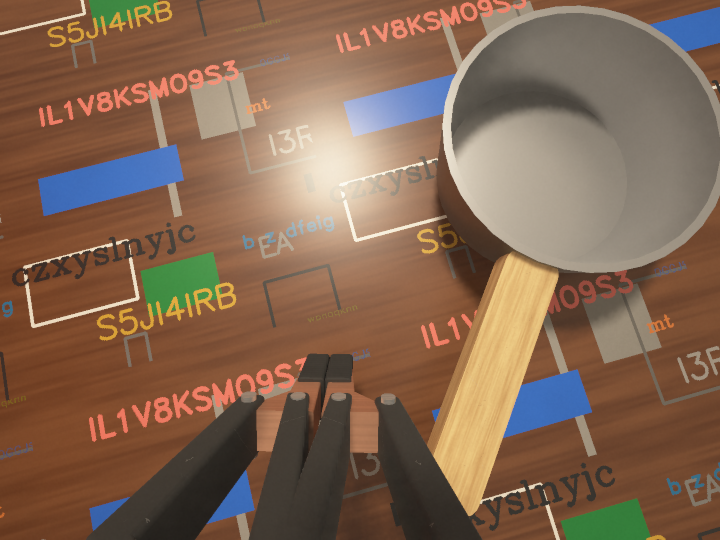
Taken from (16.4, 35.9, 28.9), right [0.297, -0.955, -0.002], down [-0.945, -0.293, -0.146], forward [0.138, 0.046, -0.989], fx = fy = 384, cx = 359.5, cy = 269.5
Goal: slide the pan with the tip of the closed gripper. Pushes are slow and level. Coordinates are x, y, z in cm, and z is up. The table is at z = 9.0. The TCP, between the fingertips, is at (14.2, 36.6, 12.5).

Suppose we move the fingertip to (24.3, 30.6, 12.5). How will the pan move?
It slides along with almost no turn.
